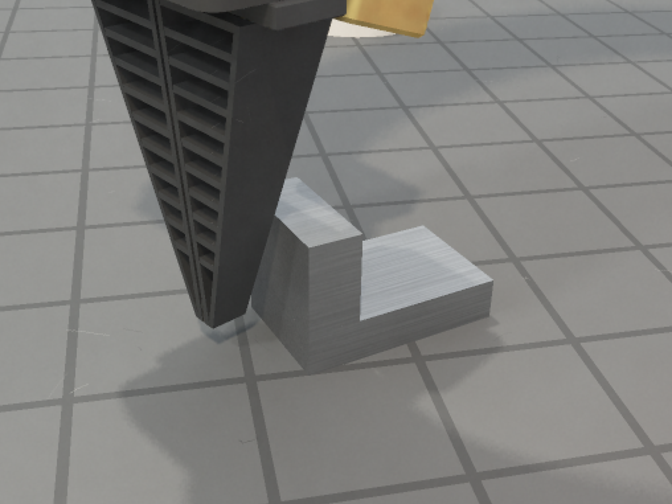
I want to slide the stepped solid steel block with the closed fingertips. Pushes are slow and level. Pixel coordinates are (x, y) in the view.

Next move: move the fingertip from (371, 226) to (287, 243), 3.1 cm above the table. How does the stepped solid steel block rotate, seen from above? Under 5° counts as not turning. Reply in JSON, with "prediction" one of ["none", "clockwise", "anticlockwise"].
{"prediction": "anticlockwise"}
